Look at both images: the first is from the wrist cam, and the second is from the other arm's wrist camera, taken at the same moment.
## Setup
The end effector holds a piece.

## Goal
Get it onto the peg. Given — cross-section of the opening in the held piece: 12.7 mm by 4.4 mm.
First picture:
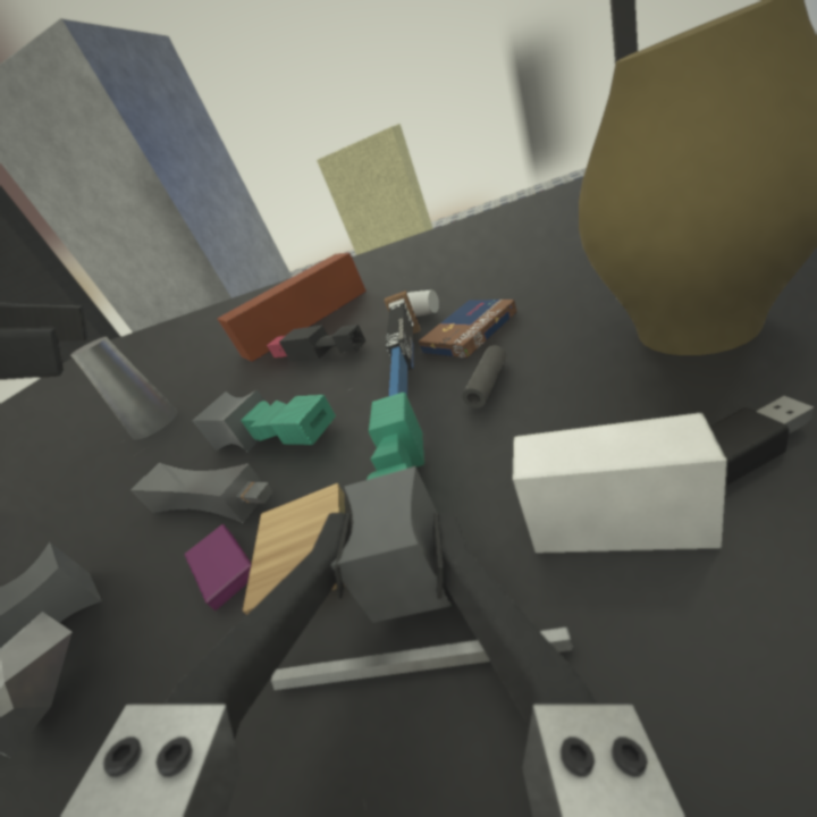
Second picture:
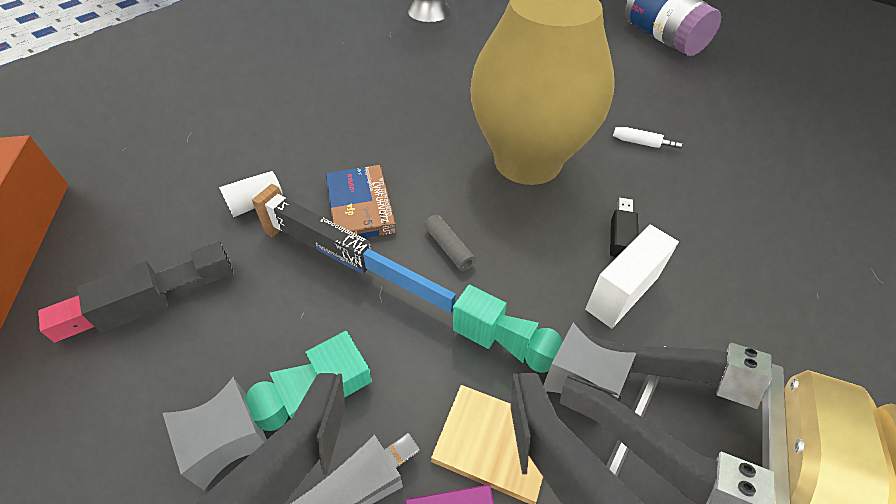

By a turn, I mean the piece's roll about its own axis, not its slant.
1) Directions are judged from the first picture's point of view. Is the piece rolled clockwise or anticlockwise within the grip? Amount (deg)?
20° anticlockwise
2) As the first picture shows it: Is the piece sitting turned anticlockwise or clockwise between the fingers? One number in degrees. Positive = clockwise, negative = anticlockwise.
-20
